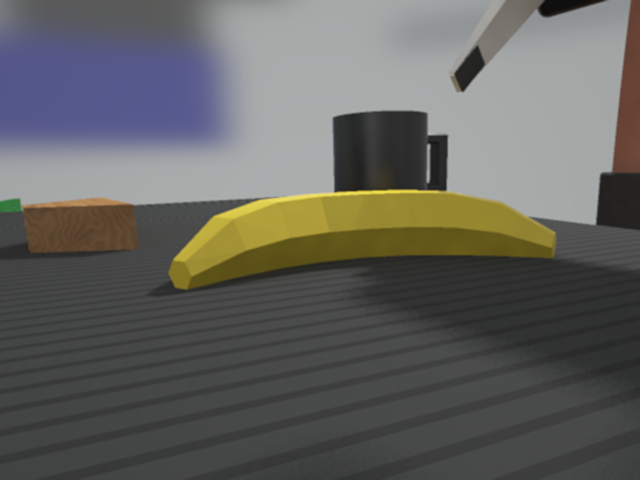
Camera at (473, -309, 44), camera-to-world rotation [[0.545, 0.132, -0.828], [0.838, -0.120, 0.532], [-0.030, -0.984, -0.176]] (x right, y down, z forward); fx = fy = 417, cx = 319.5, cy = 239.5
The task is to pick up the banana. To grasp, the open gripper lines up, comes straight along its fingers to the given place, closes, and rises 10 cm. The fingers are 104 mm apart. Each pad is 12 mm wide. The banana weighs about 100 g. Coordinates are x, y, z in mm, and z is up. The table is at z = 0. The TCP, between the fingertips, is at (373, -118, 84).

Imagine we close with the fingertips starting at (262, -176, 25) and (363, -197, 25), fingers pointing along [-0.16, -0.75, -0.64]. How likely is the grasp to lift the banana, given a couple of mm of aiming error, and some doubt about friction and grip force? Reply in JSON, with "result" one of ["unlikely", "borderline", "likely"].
{"result": "borderline"}
